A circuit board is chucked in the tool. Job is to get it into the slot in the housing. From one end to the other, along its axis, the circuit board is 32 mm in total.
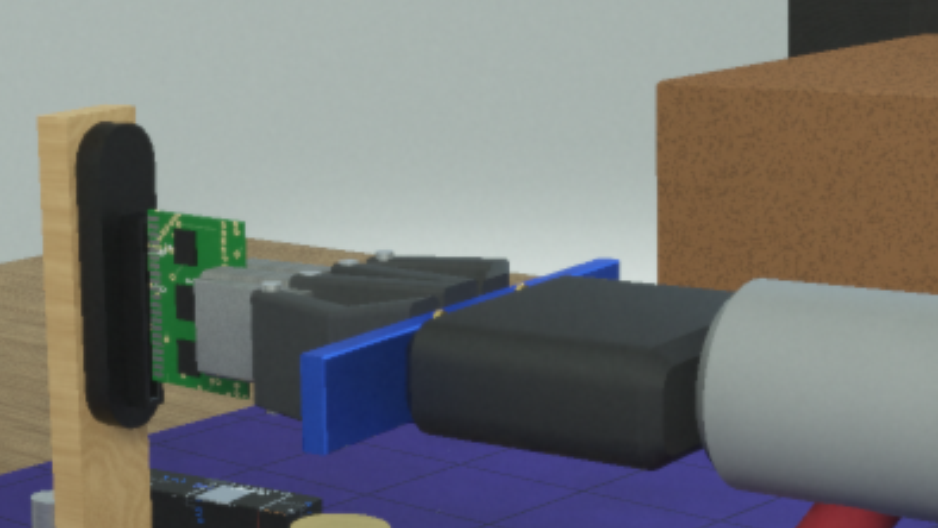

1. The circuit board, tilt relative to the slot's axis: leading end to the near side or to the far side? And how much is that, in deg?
far side, 6°

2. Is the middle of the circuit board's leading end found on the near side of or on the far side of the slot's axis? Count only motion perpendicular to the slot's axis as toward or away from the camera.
near side

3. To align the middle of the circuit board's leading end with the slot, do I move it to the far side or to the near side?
far side

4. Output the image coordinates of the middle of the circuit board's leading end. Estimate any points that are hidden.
[151, 295]

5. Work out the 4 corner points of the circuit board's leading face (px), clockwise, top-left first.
[146, 211], [151, 210], [156, 377], [152, 378]

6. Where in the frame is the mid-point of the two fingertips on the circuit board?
[228, 316]

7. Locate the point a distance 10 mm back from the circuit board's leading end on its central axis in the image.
[180, 299]

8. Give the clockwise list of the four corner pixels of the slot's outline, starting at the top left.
[144, 225], [151, 223], [158, 396], [151, 398]

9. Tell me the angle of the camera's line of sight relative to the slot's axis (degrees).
51°

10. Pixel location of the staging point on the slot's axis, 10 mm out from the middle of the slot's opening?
[182, 315]

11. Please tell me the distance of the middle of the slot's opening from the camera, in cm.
57.3 cm

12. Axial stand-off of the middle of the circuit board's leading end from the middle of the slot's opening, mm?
3 mm

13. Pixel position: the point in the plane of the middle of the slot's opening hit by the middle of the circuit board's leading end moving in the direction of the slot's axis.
[143, 293]

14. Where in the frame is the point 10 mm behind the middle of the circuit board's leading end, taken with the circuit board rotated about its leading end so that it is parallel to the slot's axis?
[183, 299]

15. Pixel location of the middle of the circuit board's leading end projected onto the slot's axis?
[159, 312]

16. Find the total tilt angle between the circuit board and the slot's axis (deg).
6°
